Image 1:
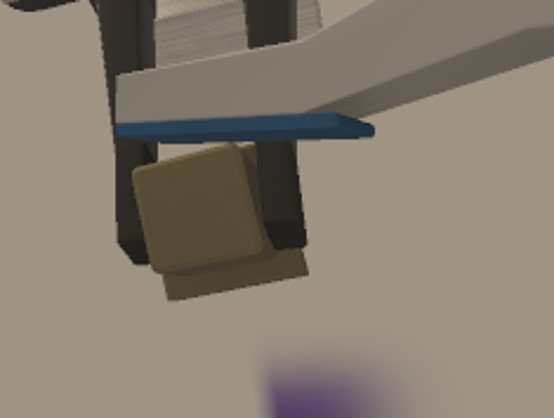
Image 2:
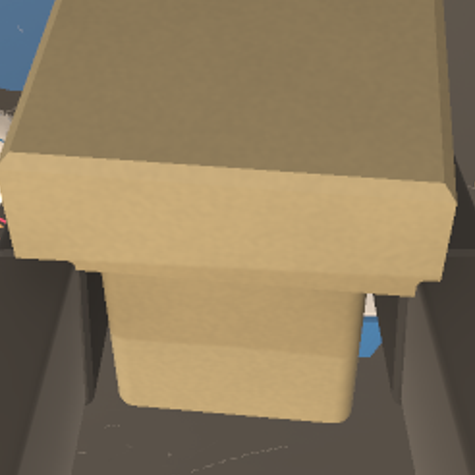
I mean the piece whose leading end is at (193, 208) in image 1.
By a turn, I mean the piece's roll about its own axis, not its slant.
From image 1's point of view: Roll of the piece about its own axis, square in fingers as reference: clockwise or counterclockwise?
Counterclockwise
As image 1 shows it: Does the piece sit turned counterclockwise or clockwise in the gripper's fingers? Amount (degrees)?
5° counterclockwise
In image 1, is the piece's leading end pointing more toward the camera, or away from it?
Toward
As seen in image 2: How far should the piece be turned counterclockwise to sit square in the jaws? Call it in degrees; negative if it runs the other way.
+5
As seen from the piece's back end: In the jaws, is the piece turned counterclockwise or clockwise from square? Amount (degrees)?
5° clockwise
